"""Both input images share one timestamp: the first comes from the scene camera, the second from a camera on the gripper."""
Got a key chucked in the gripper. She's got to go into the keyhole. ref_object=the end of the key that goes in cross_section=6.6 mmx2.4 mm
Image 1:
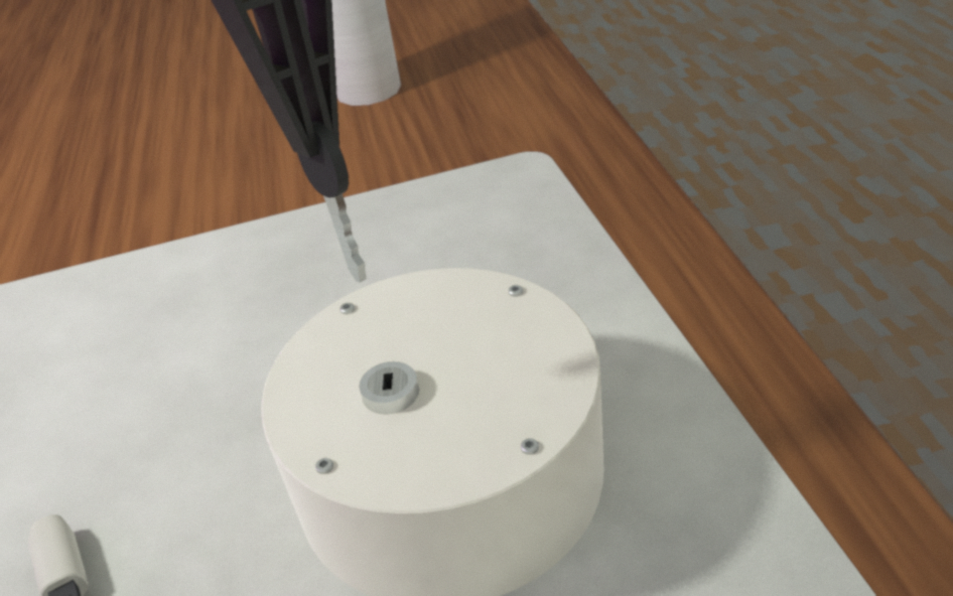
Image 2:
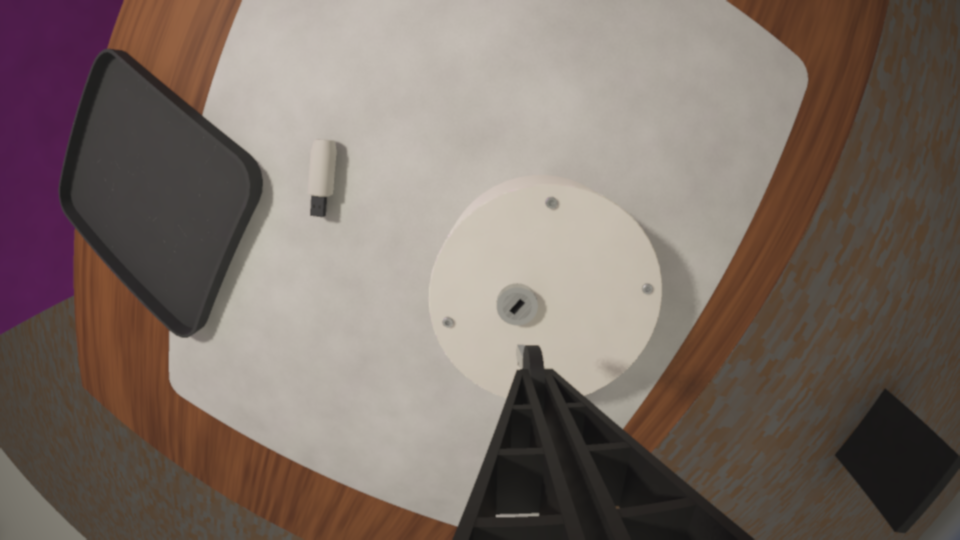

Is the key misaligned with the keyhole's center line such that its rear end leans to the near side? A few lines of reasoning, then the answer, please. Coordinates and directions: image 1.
Tip at (361, 280)
30 mm back along its center line: (327, 178)
If it were straight, that would be at (337, 188)
The difference has a component of 15.7 px to the far side
At about 1.97 px/mm, that's 15.7 / 1.97 = 8.0 mm
Its rear end leans asin(8.0 / 30) = 15° that way, so its tip points to the near side
So: No

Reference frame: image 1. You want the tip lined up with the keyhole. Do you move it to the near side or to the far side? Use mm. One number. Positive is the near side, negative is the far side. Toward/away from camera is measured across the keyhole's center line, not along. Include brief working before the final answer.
Image 1: tip at (361, 280), keyhole at (387, 381)
Image 2: tip at (519, 352), keyhole at (517, 306)
Let g be the gap along the axis, d the offset away from image 1's camera, and s the offset to the right in image 1
s ≈ -0.1 mm
In image 1 it looks 28.8 mm out along the axis: 0.73 g + 0.69 d = 28.8
In image 2 it looks 15.5 mm out along the axis: 0.39 g - 0.79 d + 0.47 s = 15.5
Solving: g = 39.6 mm, d = -0.1 mm
So: -0.1

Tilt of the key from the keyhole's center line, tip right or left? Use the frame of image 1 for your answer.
Right

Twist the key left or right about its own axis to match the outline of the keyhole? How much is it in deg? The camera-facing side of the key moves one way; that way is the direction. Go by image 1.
39° left
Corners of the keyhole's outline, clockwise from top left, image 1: (383, 373), (393, 372), (392, 389), (382, 390)
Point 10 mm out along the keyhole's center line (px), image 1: (381, 357)
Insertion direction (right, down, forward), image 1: [0.12, 0.77, 0.63]
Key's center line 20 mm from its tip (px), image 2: (526, 367)
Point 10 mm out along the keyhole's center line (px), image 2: (517, 316)
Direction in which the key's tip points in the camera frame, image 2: [0.00, -0.04, 1.00]
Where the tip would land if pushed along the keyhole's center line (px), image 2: (516, 307)
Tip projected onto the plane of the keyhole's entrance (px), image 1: (387, 382)
